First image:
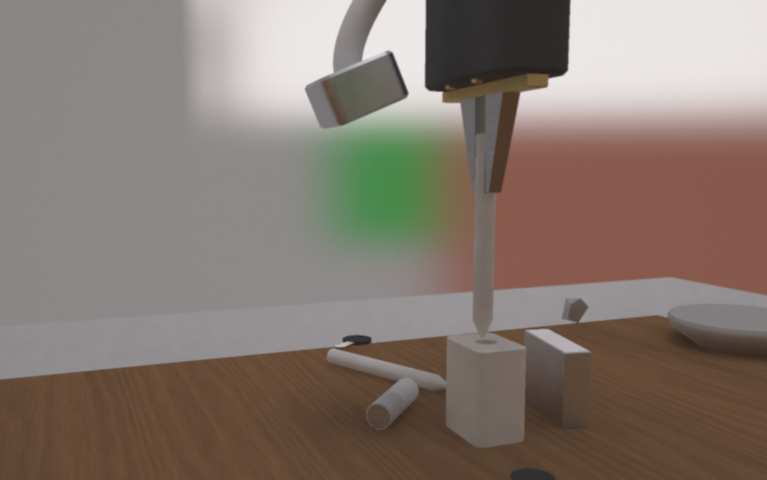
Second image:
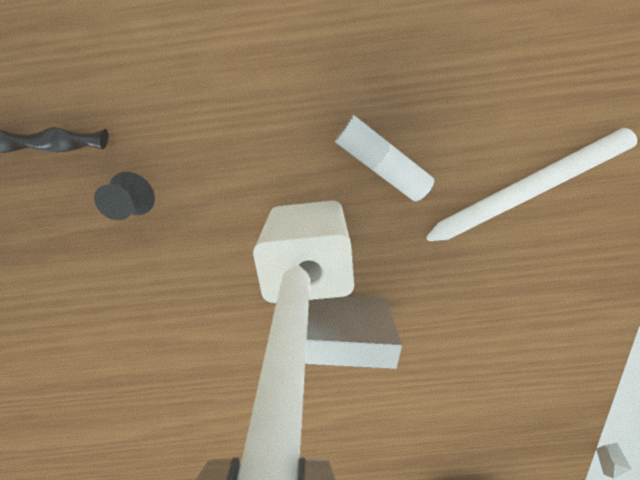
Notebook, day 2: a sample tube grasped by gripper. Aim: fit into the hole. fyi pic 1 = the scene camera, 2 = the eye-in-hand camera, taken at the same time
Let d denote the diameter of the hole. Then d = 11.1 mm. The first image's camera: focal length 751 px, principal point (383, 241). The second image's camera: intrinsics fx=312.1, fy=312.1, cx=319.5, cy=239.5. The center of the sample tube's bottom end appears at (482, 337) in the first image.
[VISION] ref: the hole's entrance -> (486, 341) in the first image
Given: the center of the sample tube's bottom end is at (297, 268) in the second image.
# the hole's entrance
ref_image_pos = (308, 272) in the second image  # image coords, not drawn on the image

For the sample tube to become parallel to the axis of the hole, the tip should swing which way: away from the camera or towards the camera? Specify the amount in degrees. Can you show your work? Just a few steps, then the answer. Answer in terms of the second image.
Tip at (297, 268)
50 mm back along its center line: (284, 364)
If it were straight, that would be at (285, 364)
The difference has a component of 0.1 px away from the camera
At about 3.06 px/mm, that's 0.1 / 3.06 = 0.0 mm
Its tail end leans asin(0.0 / 50) = 0° that way
=> 0°
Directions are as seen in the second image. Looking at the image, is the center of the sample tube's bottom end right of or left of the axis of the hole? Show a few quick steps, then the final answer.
Tip at (297, 268), hole at (308, 272)
Gap along the axis ≈ 3.4 mm
Pushed straight in, it lands at (297, 264)
Its miss has a component of 11.5 px left
Scale that way ≈ 2.46 px/mm
Offset = 11.5 / 2.46 = 4.7 mm
=> Left
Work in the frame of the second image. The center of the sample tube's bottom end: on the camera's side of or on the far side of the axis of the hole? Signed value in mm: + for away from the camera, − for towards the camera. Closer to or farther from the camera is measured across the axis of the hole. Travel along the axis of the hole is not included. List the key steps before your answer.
The second image: tip at (297, 268), hole at (308, 272)
The first image: tip at (482, 337), hole at (486, 341)
Let g be the gap along the axis, d the offset away from the second image's camera, and s the offset to the right in the second image
s ≈ -4.7 mm
In the second image it looks -1.7 mm out along the axis: 0.49 g + 0.87 d + 0.03 s = -1.7
In the first image it looks 2.0 mm out along the axis: 0.97 g + 0.07 d + 0.22 s = 2.0
Solving: g = 3.4 mm, d = -3.7 mm
=> -3.7
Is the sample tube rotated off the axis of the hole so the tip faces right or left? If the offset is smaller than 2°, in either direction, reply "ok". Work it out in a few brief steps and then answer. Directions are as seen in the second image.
Tip at (297, 268)
50 mm back along its center line: (284, 364)
If it were straight, that would be at (285, 364)
The difference has a component of 1.6 px left
At about 4.05 px/mm, that's 1.6 / 4.05 = 0.4 mm
Its tail end leans asin(0.4 / 50) = 0° that way
=> ok
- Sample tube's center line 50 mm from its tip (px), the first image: (484, 239)
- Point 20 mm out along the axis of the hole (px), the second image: (307, 301)
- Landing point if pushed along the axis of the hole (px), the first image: (482, 343)
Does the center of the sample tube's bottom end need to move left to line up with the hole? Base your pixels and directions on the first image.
No
